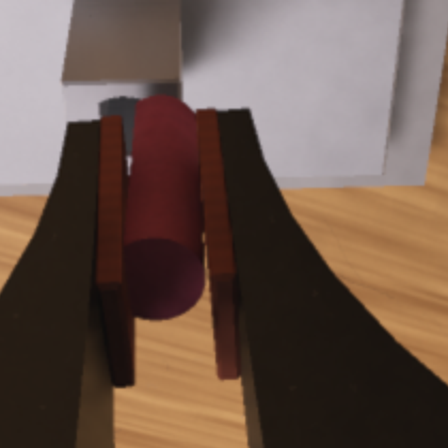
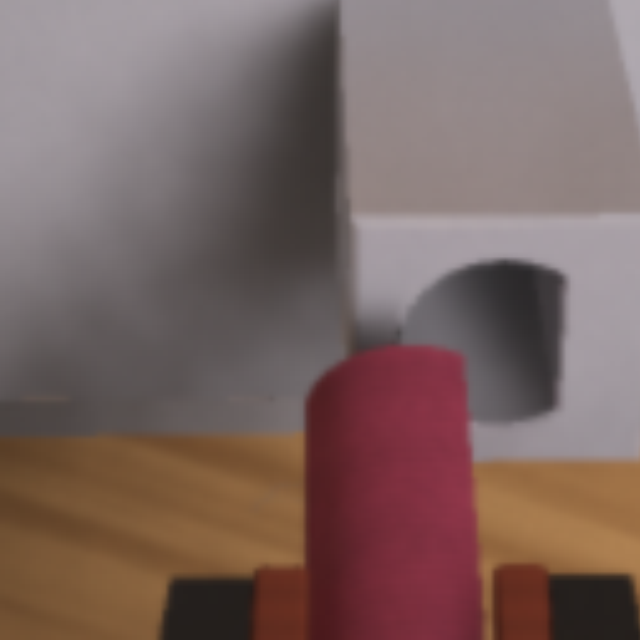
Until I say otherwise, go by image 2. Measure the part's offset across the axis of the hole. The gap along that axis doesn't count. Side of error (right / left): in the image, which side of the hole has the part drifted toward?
Left

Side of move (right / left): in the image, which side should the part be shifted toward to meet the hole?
Right

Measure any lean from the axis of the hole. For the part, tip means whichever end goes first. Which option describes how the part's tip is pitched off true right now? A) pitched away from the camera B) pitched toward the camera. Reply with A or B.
B

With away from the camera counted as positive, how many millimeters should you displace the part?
-1.0 mm
